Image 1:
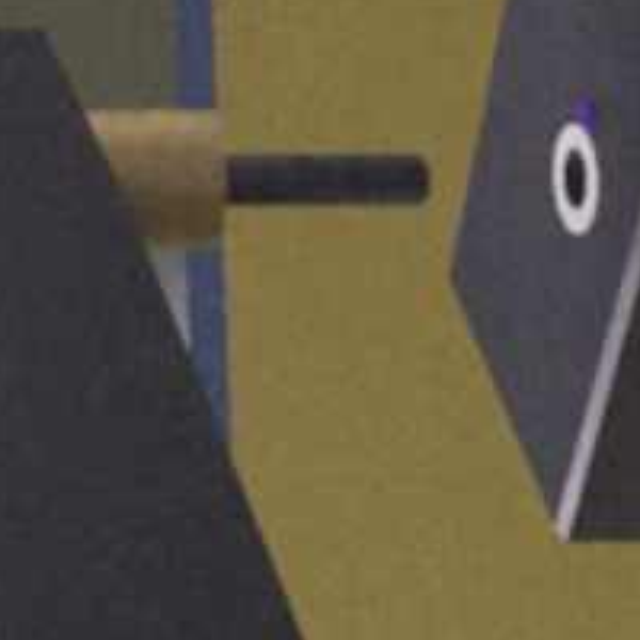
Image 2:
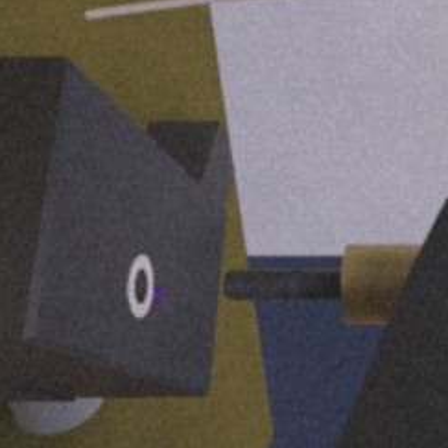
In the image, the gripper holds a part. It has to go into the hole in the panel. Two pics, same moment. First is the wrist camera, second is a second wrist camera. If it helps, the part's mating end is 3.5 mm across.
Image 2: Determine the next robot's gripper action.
It's lined up and straight, so push it straight in.
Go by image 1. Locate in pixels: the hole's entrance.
(575, 178)
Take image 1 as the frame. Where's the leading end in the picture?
(425, 180)
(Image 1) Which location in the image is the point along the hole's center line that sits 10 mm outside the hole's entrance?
(424, 178)
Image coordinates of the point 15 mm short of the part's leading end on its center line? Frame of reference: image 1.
(198, 180)
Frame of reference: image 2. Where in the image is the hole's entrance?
(141, 286)
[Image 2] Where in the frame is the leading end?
(226, 284)
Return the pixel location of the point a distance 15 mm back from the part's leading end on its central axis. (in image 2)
(356, 284)
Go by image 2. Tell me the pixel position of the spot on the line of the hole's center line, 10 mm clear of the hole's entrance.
(227, 286)
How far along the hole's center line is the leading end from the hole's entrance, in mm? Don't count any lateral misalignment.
9.8 mm
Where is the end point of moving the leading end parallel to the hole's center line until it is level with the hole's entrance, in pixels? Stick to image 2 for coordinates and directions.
(140, 284)
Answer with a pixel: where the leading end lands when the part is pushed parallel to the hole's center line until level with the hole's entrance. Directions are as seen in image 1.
(574, 180)
